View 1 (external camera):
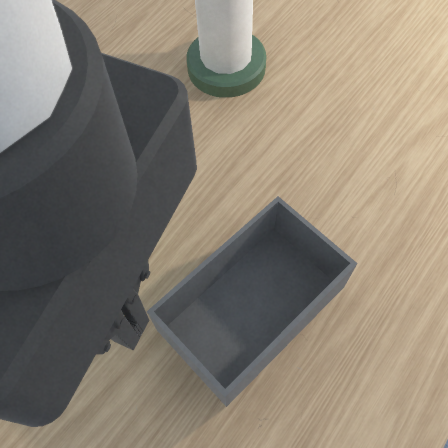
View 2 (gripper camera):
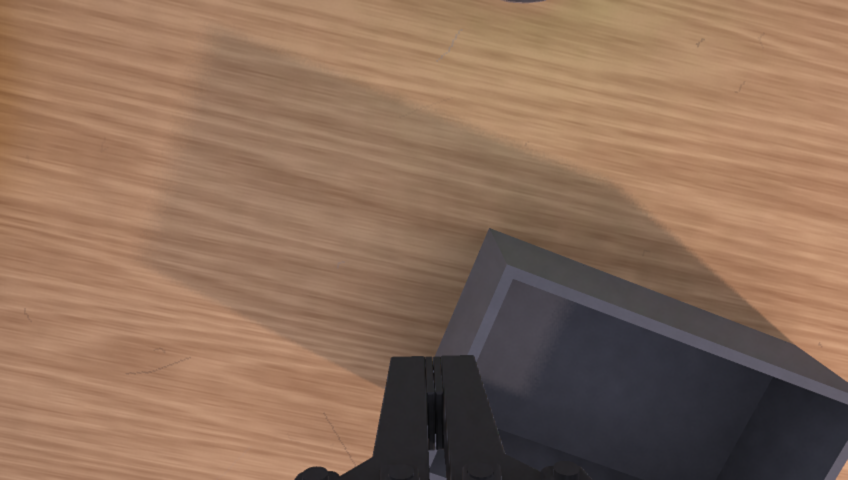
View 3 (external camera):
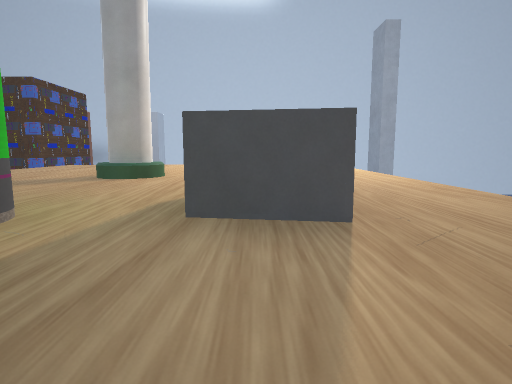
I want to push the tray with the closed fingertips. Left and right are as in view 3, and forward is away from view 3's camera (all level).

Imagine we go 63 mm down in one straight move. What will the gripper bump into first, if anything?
Nothing
